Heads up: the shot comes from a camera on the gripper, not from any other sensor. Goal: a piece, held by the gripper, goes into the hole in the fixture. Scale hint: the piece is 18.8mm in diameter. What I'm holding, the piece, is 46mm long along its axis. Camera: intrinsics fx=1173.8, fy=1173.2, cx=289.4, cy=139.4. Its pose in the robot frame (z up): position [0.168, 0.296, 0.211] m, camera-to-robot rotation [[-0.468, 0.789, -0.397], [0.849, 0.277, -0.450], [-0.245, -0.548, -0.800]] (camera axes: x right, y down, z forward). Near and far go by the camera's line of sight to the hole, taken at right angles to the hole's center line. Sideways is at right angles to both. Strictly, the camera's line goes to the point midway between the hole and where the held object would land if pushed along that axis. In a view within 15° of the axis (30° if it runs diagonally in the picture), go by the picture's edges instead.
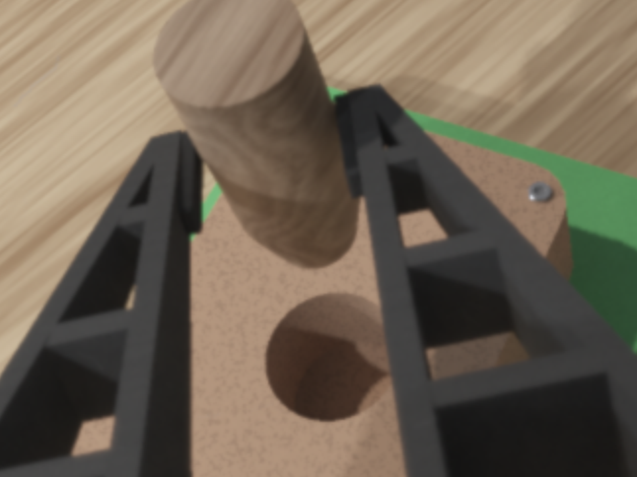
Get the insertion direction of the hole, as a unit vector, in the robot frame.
[0.00, 0.00, -1.00]
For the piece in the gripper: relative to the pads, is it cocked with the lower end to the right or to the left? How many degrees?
2° right
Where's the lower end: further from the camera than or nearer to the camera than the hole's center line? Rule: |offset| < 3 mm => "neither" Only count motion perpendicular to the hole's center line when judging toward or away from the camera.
further
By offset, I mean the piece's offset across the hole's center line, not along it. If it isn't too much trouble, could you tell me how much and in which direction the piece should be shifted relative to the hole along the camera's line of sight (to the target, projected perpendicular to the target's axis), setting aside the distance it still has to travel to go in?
3.6 mm toward the camera
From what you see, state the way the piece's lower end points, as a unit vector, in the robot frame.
[0.00, 0.00, -1.00]
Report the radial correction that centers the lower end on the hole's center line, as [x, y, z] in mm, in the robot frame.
[7.5, -1.2, 0.0]
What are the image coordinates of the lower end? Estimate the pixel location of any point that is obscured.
(315, 231)
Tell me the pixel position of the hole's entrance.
(331, 355)
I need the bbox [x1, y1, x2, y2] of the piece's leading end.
[274, 194, 357, 269]
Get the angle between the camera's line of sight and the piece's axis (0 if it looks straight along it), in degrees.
32
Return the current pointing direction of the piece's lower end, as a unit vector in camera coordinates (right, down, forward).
[0.25, 0.55, 0.80]
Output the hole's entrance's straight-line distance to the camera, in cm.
20.4 cm
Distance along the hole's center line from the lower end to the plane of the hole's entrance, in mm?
31.7 mm
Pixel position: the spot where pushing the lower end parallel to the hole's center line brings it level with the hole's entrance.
(357, 320)
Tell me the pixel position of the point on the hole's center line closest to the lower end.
(285, 269)
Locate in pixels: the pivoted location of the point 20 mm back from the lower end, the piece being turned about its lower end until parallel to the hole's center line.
(282, 160)
